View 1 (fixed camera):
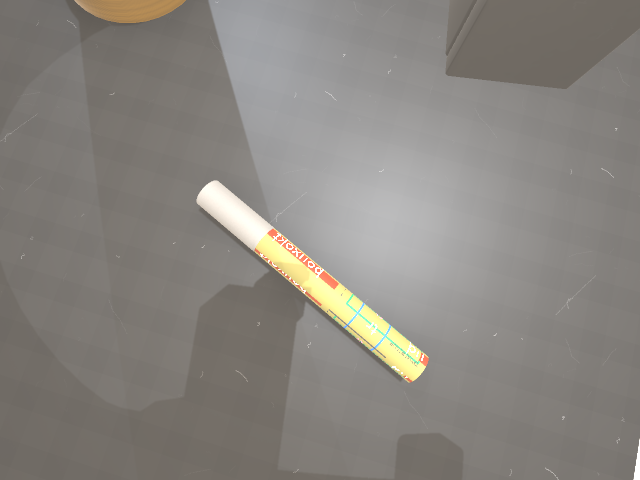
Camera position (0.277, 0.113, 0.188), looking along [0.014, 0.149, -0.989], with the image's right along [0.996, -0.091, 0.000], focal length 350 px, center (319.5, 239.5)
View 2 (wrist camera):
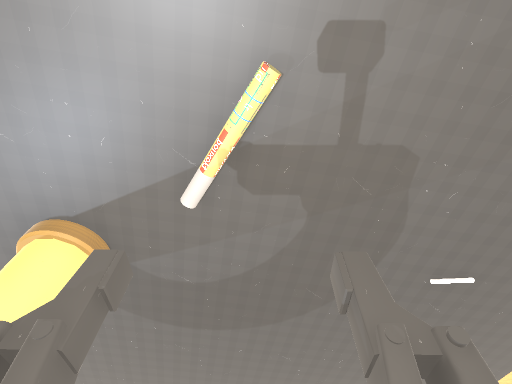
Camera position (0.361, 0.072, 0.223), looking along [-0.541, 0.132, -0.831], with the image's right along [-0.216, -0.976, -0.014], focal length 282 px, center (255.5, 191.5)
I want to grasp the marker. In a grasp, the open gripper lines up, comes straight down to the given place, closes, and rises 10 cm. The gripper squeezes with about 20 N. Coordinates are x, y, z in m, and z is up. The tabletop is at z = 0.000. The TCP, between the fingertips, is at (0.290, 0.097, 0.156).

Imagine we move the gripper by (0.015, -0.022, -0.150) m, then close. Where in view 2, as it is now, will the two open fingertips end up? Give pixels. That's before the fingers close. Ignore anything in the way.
(224, 92) and (317, 92)

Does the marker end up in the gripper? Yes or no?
Yes
